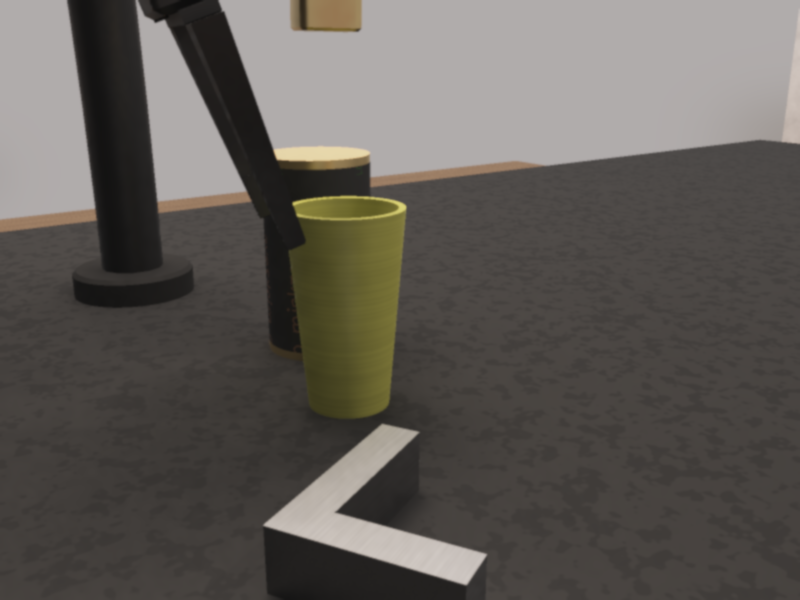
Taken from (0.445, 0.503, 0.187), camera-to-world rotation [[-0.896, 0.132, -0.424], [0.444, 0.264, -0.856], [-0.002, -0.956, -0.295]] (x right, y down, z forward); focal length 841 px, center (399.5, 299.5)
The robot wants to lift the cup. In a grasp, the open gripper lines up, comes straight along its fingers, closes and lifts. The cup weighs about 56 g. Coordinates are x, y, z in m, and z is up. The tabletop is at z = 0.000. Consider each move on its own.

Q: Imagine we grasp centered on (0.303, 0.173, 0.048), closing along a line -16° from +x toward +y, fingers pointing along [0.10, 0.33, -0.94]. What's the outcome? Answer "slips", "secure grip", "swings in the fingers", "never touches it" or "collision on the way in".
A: never touches it

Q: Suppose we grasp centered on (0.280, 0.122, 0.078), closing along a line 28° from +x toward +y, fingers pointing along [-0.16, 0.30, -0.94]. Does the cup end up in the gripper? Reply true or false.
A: true

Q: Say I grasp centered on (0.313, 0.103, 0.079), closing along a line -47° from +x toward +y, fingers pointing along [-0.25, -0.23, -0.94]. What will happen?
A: A finger hits the cup on the way in.

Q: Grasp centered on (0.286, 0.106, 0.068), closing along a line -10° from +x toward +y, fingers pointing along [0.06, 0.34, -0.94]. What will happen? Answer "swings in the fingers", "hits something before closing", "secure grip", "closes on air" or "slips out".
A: secure grip

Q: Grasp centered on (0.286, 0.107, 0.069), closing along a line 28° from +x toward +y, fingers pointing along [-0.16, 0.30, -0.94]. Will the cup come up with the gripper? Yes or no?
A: Yes

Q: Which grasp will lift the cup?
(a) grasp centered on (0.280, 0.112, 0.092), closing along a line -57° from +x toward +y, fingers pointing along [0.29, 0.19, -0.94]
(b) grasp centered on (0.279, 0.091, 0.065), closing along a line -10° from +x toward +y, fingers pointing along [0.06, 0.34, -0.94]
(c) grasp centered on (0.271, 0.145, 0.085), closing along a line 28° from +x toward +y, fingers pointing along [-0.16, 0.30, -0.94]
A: (a)
